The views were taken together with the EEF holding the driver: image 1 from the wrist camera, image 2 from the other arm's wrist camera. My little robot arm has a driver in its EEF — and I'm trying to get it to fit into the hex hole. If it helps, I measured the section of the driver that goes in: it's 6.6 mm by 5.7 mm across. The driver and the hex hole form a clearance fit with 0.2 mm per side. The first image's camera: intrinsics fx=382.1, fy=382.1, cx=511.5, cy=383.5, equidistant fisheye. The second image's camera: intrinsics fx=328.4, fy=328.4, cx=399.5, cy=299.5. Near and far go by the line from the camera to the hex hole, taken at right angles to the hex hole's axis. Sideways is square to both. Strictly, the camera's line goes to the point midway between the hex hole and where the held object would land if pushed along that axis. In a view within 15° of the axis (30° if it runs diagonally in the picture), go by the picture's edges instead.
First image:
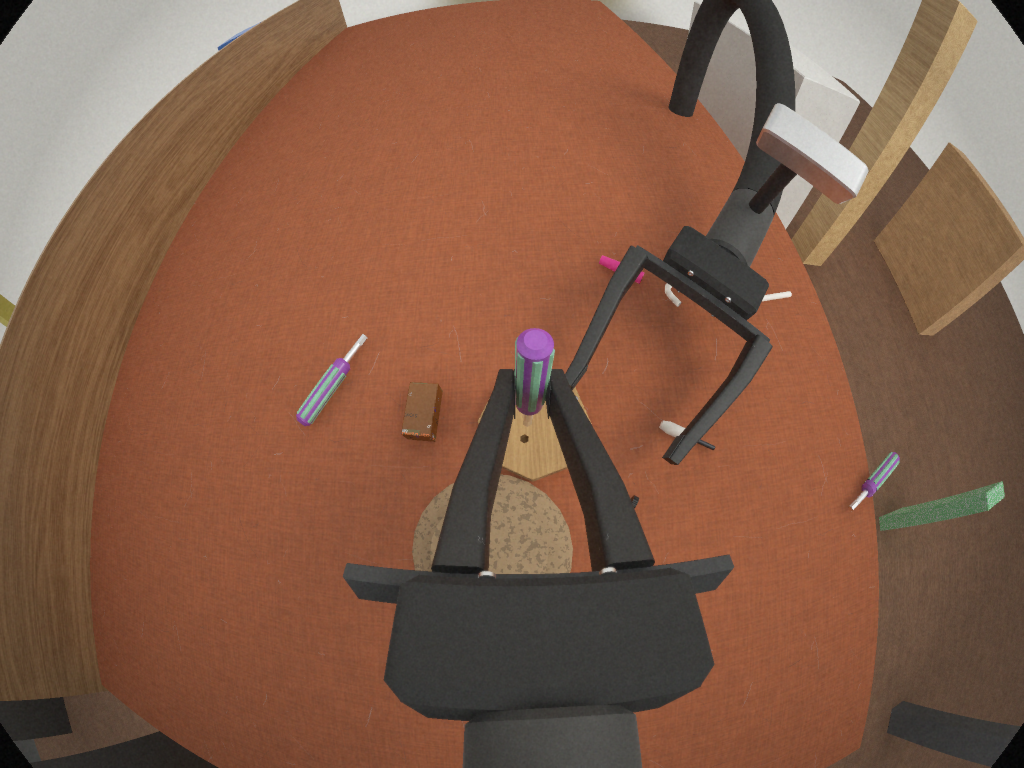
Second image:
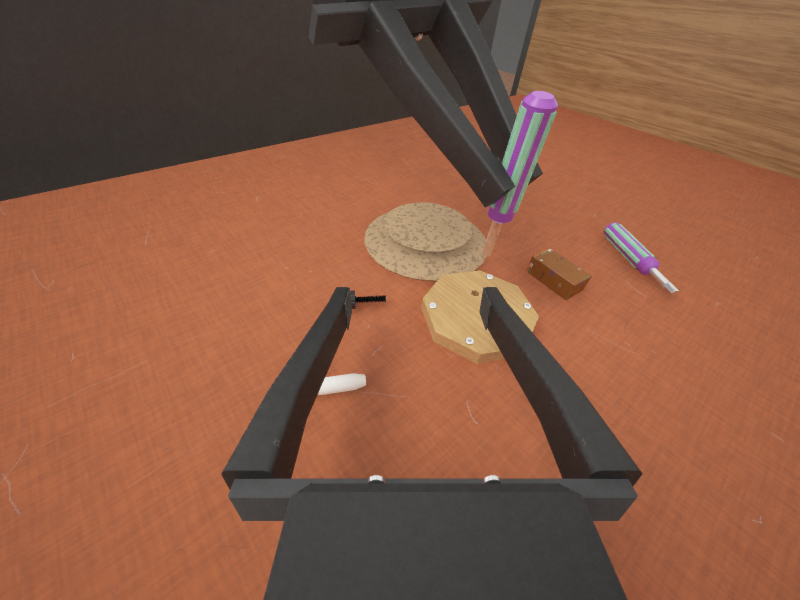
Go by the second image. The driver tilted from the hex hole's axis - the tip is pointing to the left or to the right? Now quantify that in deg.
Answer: 2° left

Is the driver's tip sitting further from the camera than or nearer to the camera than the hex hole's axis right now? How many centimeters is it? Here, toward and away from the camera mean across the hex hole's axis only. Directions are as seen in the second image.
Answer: 0.30 cm nearer

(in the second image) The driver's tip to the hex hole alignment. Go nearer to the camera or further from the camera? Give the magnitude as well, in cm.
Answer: 0.30 cm further

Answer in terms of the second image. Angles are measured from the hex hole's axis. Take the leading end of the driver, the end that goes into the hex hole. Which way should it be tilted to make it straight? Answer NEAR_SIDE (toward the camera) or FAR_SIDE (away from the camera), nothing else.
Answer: NEAR_SIDE

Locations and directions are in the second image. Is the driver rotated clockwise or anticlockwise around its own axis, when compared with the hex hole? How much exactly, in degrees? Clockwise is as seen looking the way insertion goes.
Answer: Can't tell exactly from this view: somewhere between 21° clockwise and 7° anticlockwise. I'd look again from closer, or from another side.

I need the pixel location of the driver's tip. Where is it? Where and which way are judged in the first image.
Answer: [527, 422]

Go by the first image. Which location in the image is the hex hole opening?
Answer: [524, 438]

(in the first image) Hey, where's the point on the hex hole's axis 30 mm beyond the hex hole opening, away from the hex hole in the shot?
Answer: [523, 428]

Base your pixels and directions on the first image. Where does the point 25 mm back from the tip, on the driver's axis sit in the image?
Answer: [528, 407]

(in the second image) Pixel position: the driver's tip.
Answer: [486, 254]

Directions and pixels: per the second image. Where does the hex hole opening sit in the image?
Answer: [475, 293]

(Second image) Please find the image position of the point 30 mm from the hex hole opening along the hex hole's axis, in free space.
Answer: [484, 263]

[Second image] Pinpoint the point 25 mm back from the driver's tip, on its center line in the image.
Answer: [496, 225]

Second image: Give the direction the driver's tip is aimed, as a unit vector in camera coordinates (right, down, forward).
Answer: [-0.06, 0.63, 0.77]

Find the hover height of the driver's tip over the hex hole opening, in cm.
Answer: 4.03

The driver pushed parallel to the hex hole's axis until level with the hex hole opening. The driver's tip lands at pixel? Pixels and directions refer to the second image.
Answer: [473, 295]

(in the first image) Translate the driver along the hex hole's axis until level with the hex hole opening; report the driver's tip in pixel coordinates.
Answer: [528, 437]
